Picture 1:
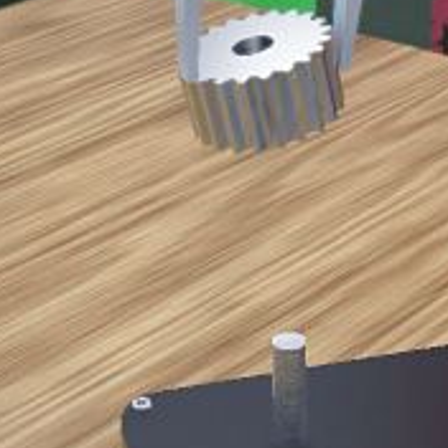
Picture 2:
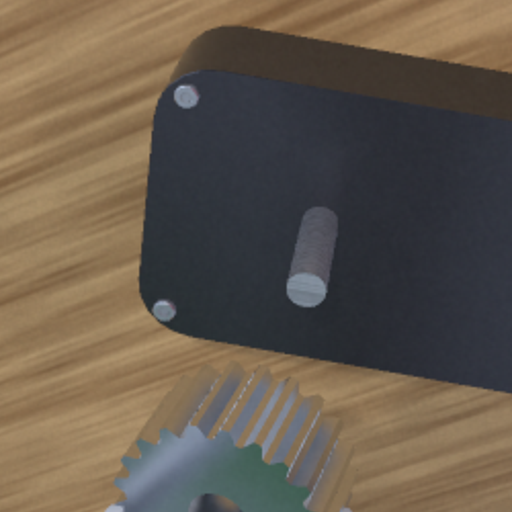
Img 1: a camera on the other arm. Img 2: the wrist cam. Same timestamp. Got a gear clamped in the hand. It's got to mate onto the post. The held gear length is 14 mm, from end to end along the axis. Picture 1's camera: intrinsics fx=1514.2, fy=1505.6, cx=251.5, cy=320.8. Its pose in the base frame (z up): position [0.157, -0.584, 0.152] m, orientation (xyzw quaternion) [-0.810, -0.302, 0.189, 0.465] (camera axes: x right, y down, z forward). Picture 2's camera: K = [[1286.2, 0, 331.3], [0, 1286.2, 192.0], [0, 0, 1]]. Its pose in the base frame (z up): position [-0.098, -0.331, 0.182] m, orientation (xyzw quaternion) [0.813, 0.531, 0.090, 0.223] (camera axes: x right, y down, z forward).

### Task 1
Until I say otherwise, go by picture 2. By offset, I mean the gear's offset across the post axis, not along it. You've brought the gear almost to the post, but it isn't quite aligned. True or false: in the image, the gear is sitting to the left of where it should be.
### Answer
True
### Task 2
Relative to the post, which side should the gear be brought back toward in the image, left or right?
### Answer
Right
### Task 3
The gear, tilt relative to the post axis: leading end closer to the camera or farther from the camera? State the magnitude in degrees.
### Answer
2 degrees closer
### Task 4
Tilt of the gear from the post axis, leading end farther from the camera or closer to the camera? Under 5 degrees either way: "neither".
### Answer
neither
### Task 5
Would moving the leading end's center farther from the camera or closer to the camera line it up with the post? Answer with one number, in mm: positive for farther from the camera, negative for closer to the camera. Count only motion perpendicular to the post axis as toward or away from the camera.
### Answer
3.1
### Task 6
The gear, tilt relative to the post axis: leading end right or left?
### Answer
right
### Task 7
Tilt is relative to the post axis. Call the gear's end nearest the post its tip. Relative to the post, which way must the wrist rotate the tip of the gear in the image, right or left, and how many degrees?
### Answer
Left, 11 degrees
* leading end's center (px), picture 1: (268, 114)
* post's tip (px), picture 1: (288, 341)
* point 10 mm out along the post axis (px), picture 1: (288, 295)
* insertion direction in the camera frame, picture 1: [0.03, 0.87, 0.50]
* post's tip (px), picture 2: (306, 290)
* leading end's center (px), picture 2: (256, 450)
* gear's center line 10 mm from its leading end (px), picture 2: (228, 499)
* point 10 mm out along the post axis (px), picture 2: (299, 323)
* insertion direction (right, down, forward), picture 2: [0.09, -0.46, 0.88]
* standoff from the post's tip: 45.5 mm
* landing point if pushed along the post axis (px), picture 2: (296, 270)
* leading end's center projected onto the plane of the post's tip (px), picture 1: (273, 334)
